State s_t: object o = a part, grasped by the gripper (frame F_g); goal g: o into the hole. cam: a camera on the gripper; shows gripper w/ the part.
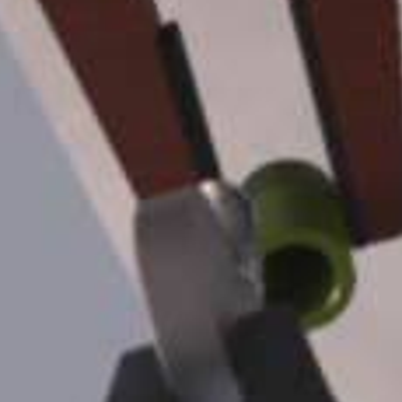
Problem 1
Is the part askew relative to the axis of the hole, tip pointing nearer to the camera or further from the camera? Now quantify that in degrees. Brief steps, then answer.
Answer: If it were straight, the part would be seen about 25° from end-on
It's seen about 28° from end-on
Its back end leans 28 - 25 = 3° further from the camera, so its tip points nearer to the camera
Answer: 3° nearer
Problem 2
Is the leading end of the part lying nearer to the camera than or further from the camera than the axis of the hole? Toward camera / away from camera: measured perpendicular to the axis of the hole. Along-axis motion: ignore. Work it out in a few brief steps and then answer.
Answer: Tip at x=216, y=213, hole at x=297, y=281
Gap along the axis ≈ 4.0 mm
Pushed straight in, it lands at x=216, y=200
Its miss has a component of 87.1 px nearer to the camera
Scale that way ≈ 7.0 px/mm
Offset = 87.1 / 7.0 = 12.4 mm
Answer: nearer
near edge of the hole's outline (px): x=294, y=245
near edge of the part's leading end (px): x=213, y=179
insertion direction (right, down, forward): [0.02, -0.48, 0.88]
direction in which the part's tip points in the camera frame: [0.01, -0.53, 0.85]
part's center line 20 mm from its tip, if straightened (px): x=217, y=289
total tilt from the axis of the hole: 3°
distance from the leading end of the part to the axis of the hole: 15.7 mm
